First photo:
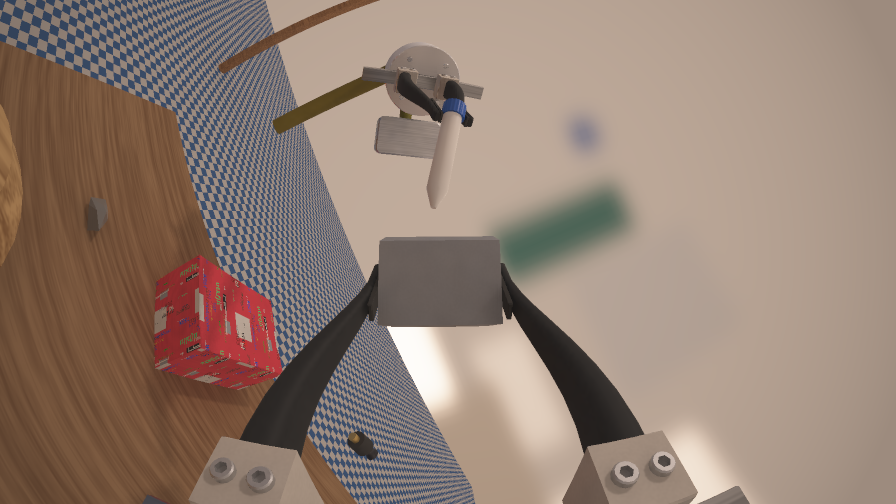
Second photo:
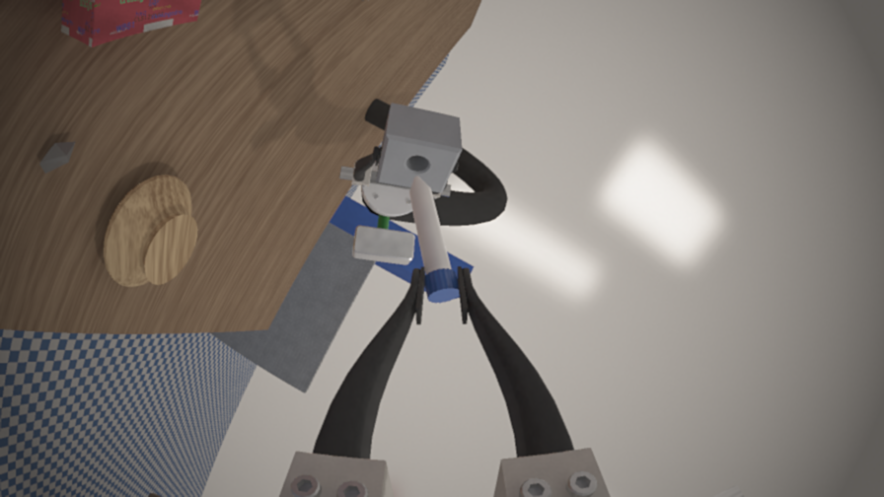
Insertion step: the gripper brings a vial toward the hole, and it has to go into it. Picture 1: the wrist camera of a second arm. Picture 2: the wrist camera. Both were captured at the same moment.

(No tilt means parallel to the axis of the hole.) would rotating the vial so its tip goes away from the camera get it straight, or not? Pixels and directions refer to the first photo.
yes

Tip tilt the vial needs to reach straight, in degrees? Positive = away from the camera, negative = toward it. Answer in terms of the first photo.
+4°

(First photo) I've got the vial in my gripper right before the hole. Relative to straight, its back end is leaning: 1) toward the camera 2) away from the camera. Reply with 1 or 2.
2

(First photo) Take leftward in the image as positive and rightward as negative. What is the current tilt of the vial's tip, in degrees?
11°

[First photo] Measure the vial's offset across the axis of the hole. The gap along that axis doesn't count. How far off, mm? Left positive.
2.8 mm

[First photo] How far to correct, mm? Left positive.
-2.8 mm

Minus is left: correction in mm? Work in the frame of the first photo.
2.8 mm

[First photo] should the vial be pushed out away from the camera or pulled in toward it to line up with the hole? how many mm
pulled in toward the camera, 15.9 mm
